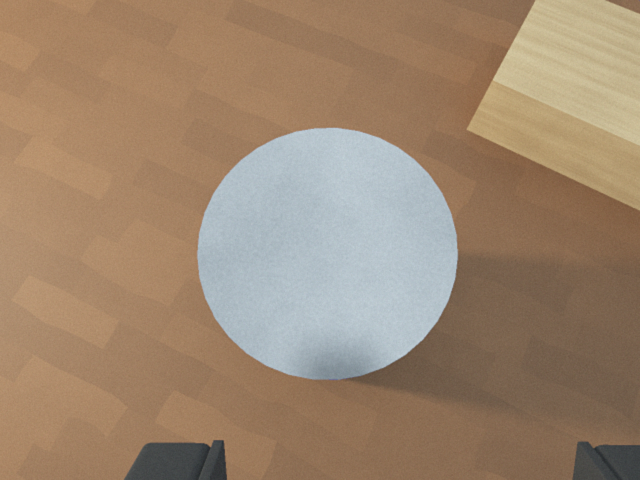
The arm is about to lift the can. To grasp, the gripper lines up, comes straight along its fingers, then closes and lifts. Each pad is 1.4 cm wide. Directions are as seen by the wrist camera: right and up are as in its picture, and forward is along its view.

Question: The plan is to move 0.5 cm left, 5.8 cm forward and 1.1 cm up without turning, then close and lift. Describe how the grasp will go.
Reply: A finger hits the can on the way in.

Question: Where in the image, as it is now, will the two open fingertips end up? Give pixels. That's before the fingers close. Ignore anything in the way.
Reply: [248, 339] and [449, 338]
